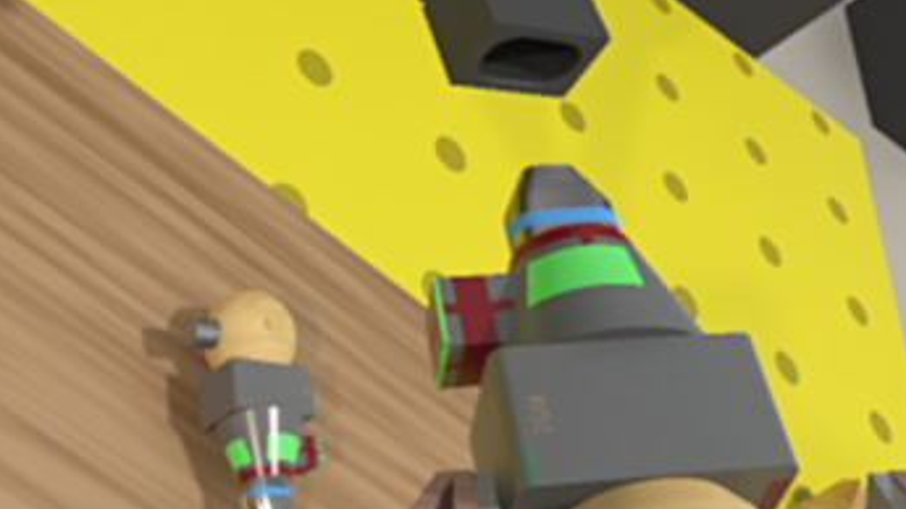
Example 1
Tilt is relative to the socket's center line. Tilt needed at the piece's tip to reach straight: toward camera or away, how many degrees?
Toward, 7°
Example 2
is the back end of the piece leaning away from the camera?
no
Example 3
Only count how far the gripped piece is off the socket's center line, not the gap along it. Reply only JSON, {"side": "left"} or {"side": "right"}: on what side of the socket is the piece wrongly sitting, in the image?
{"side": "left"}
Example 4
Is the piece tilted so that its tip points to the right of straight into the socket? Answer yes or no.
yes
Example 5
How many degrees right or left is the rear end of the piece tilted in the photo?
5° left.
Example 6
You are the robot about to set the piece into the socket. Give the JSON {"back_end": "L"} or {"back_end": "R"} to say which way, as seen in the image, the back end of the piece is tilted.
{"back_end": "L"}
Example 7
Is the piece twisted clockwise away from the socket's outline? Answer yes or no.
No
